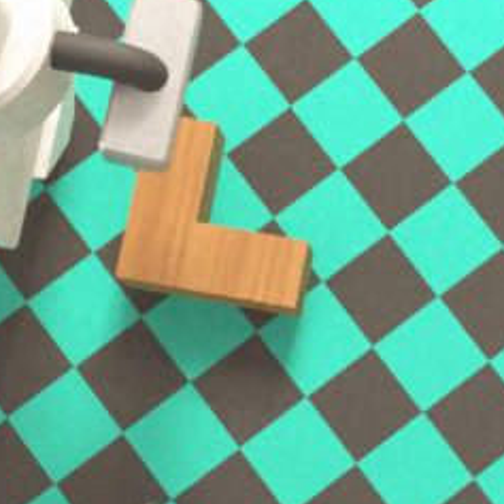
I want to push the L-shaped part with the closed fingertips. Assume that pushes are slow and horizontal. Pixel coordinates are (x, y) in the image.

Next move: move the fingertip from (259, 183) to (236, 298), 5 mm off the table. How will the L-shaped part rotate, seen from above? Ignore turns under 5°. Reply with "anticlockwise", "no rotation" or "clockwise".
clockwise
